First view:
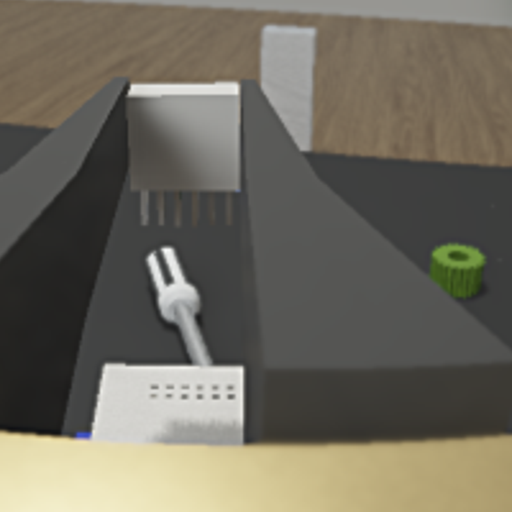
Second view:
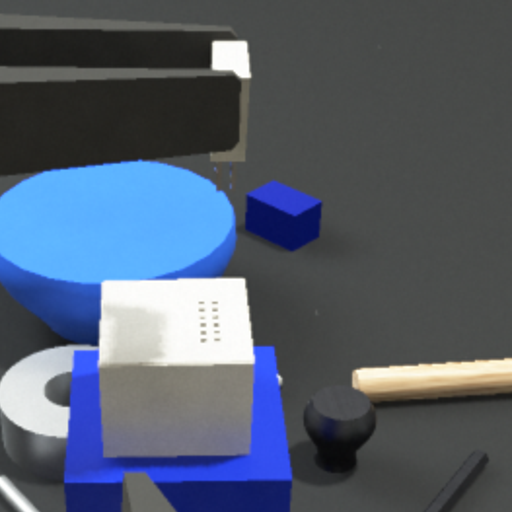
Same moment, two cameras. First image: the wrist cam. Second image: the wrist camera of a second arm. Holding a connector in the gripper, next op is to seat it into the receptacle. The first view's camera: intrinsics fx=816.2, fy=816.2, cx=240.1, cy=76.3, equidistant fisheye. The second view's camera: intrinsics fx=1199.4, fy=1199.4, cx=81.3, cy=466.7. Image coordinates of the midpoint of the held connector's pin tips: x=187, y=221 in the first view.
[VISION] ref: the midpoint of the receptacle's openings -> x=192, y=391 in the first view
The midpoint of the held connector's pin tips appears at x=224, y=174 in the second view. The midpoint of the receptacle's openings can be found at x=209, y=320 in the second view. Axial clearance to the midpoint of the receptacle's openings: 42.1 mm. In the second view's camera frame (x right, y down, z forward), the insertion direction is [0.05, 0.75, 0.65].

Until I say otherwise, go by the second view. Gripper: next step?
Shift the connector 3.1 mm left and 1.2 mm towards the camera. Then push it straight in.
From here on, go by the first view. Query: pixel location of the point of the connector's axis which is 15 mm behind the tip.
x=185, y=154
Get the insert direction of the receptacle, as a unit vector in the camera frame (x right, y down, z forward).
[-0.02, 0.97, 0.26]
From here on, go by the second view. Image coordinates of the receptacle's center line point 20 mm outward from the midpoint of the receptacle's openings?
x=210, y=255
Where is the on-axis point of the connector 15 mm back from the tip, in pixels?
x=227, y=115
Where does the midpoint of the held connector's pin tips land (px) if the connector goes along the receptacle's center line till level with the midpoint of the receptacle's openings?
x=221, y=318
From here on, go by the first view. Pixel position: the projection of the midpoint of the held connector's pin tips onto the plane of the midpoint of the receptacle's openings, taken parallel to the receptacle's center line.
x=188, y=383
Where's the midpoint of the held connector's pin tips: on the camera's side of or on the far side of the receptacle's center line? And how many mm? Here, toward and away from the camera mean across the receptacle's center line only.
3.2 mm to the far side
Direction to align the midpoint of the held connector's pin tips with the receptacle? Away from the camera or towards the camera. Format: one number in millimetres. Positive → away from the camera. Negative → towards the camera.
-3.2
